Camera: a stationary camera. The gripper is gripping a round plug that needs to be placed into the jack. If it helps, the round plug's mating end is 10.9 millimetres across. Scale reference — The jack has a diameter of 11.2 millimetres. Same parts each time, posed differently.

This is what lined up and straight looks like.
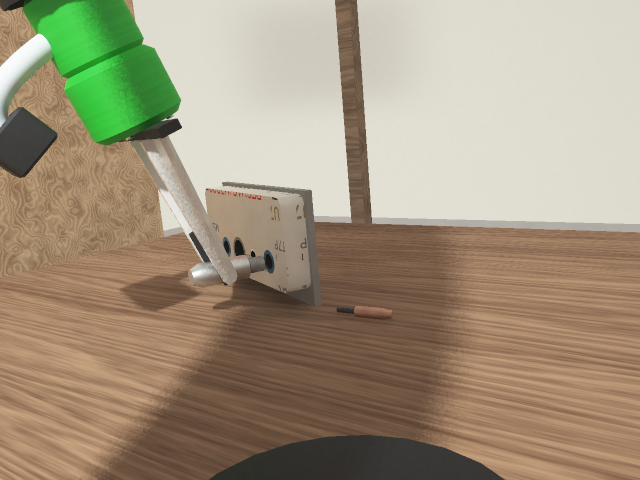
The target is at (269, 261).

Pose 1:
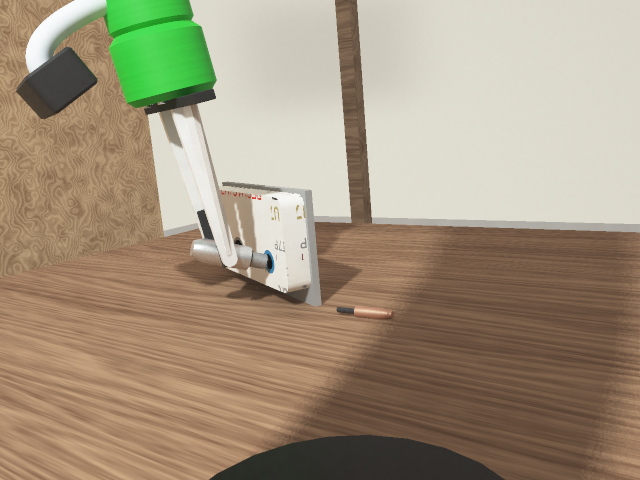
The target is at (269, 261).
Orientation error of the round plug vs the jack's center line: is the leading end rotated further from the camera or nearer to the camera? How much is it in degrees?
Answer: Nearer, 5.0 deg
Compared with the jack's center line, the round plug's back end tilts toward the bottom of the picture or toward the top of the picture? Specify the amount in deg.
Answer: Up, 21.1 deg
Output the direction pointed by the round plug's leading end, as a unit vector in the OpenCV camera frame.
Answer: [0.91, 0.19, 0.37]

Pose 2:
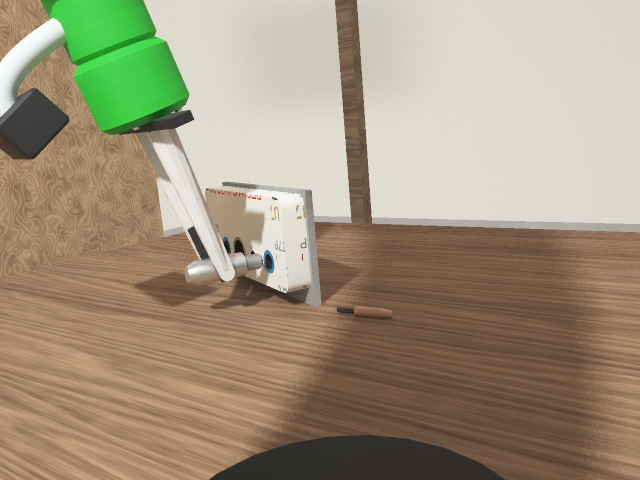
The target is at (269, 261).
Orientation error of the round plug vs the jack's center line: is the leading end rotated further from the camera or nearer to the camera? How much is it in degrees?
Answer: Nearer, 0.5 deg
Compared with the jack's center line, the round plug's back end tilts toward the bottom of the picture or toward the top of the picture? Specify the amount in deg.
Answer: Up, 0.1 deg
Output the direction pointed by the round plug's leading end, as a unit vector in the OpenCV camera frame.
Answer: [0.86, -0.16, 0.48]

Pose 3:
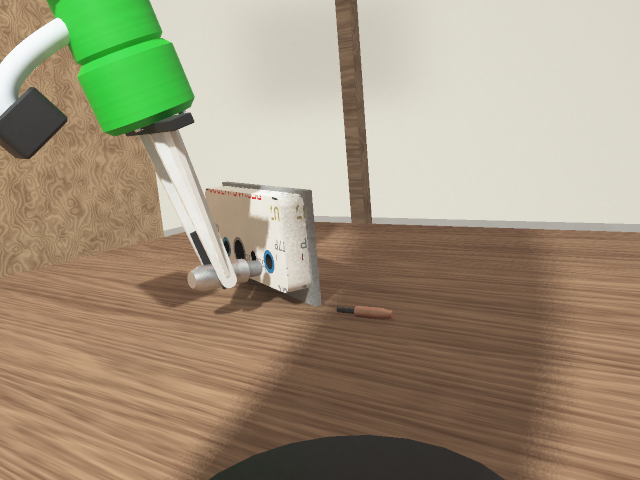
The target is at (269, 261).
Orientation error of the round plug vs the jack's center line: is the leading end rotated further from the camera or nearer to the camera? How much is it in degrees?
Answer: Further, 12.0 deg
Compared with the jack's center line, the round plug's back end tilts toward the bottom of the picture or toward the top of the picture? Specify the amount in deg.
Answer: Up, 1.0 deg
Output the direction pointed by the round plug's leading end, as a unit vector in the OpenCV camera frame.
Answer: [0.75, -0.12, 0.66]

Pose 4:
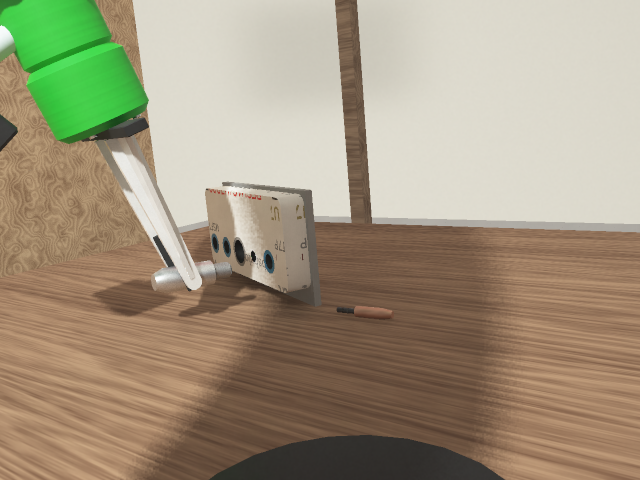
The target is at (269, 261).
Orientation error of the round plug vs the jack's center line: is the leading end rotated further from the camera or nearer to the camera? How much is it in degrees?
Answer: Further, 3.4 deg
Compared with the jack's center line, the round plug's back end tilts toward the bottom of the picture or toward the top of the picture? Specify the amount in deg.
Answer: Up, 1.4 deg
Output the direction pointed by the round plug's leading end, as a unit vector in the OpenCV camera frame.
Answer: [0.83, -0.13, 0.54]

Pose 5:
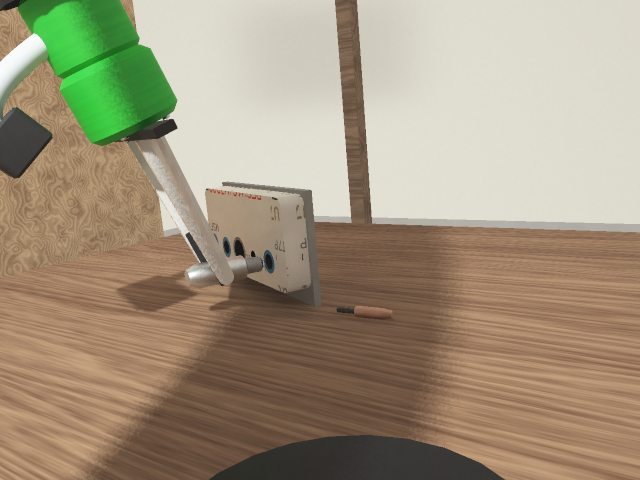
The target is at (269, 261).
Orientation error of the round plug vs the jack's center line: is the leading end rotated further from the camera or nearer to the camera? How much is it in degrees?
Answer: 0.0 deg
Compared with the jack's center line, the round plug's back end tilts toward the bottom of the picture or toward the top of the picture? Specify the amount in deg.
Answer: 0.0 deg
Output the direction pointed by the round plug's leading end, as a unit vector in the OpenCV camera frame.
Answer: [0.86, -0.17, 0.48]

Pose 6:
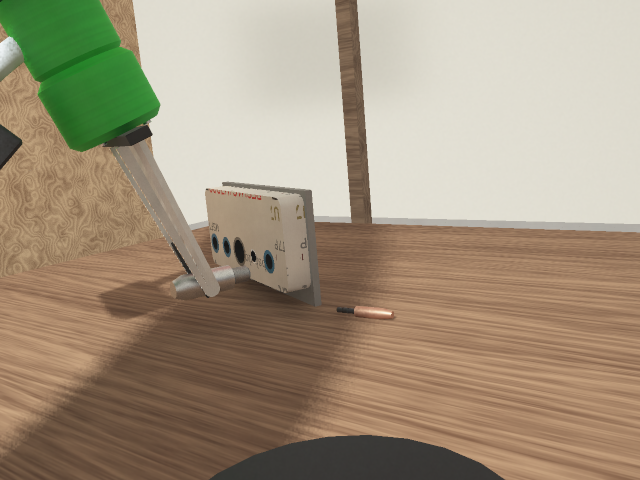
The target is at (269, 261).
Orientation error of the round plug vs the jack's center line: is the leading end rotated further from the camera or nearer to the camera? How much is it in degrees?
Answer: Further, 4.1 deg
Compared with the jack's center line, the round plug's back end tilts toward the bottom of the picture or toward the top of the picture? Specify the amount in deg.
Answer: Down, 1.2 deg
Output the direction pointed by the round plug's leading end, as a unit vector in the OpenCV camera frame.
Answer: [0.82, -0.18, 0.55]

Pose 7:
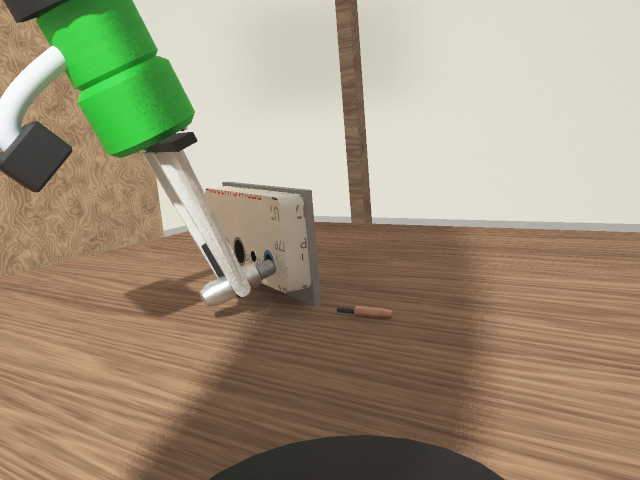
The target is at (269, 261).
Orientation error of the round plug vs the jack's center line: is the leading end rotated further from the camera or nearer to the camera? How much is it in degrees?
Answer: Nearer, 6.6 deg
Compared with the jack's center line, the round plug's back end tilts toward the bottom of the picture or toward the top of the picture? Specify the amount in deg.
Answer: Down, 13.2 deg
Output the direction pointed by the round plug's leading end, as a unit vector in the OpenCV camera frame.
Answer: [0.84, -0.40, 0.38]
